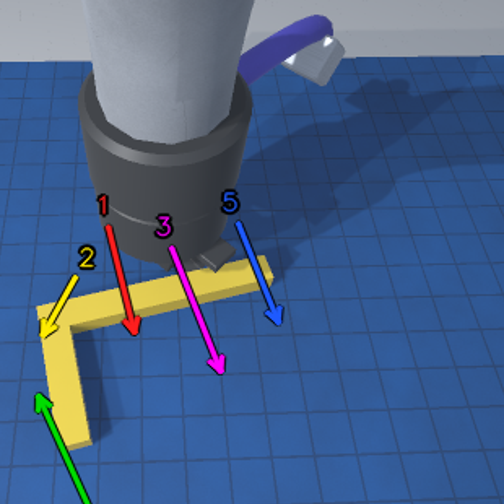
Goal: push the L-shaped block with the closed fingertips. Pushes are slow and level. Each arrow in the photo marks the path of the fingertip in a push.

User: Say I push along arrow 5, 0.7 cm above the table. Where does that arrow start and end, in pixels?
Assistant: From [238, 223] to [278, 322]

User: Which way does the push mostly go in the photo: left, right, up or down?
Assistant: down

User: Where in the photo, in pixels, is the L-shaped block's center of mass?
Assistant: [130, 322]

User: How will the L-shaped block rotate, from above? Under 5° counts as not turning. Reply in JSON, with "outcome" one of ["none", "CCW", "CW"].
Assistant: {"outcome": "CW"}
